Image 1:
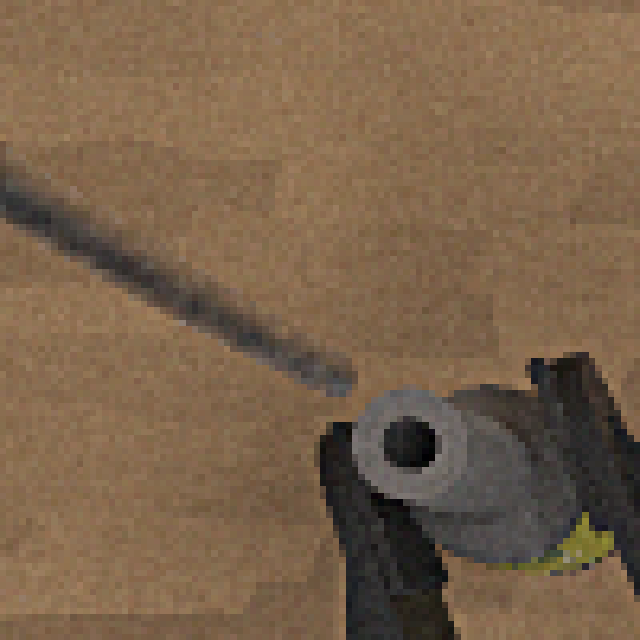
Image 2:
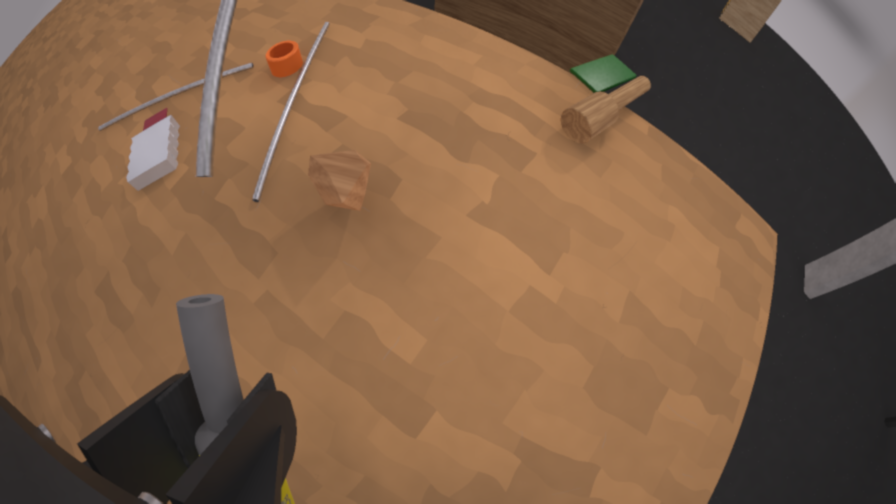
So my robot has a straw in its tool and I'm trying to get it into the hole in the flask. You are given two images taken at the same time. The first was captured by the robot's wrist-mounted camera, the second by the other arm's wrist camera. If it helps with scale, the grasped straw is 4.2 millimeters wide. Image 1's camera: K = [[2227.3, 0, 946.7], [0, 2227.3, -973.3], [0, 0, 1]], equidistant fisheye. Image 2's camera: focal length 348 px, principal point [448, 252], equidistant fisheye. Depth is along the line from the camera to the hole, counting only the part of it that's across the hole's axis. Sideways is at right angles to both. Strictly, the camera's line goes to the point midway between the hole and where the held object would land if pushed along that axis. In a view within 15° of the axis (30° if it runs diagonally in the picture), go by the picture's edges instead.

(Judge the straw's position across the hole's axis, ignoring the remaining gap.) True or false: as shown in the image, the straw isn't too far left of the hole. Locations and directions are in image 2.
True
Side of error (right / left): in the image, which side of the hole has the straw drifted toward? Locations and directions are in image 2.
Right
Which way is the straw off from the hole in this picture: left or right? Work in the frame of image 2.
right
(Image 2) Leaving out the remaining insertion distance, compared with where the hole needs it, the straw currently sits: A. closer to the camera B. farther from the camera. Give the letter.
B
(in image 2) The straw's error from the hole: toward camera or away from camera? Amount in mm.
Away from camera, 1.4 mm.
